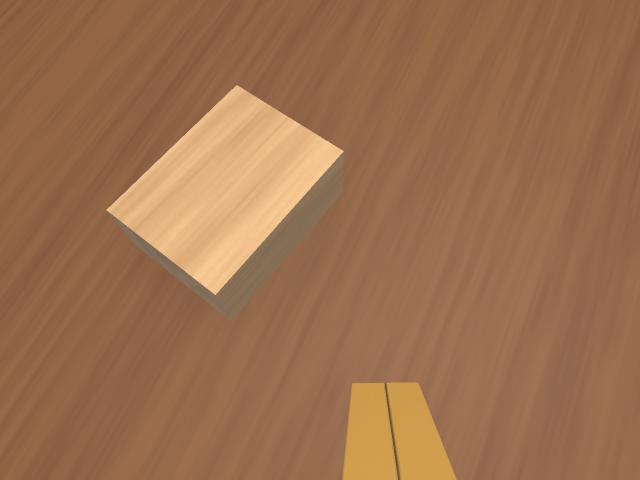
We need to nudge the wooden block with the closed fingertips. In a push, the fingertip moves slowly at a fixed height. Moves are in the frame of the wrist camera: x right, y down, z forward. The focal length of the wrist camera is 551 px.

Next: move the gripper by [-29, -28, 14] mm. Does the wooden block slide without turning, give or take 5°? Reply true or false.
false

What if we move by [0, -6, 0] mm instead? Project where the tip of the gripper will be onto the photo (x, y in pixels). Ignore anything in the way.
[384, 361]

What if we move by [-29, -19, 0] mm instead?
[210, 286]

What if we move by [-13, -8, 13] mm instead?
[309, 338]
